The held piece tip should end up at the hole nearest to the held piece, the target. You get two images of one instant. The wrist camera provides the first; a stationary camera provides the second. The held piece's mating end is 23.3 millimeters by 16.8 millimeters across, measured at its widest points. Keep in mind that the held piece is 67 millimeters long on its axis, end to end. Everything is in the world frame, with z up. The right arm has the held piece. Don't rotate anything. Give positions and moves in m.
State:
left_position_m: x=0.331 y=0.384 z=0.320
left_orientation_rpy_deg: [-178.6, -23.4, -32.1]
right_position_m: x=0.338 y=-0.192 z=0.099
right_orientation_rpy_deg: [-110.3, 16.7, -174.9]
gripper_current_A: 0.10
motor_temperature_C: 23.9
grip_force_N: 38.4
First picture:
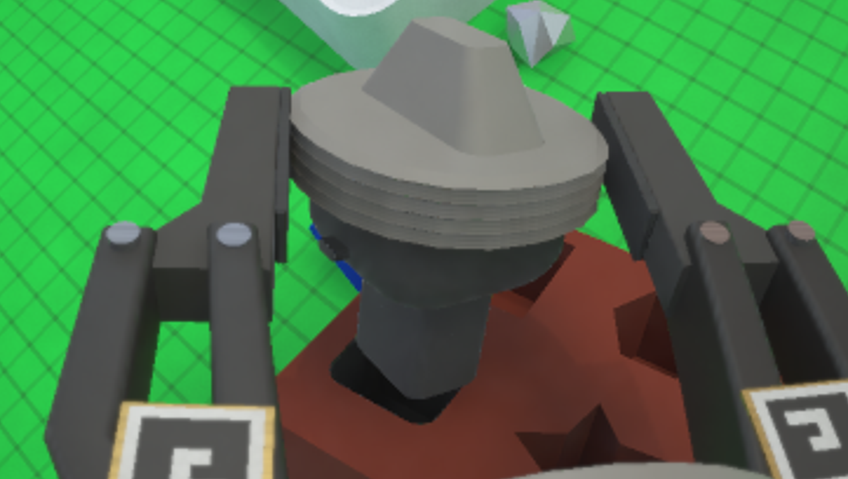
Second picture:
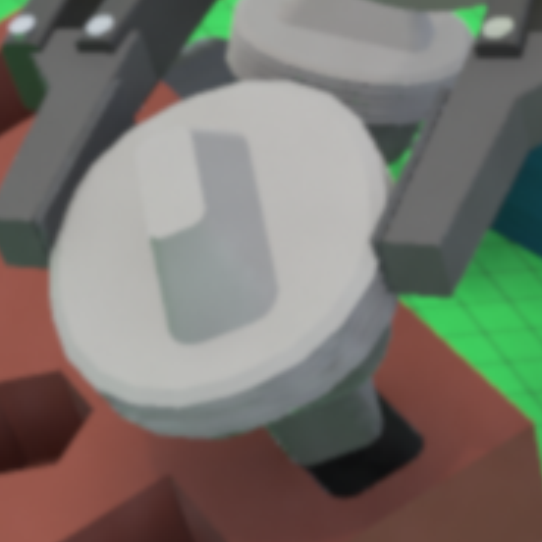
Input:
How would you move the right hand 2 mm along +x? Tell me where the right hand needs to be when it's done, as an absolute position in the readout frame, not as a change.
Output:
x=0.340 y=-0.192 z=0.099
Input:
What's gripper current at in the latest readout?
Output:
0.10 A
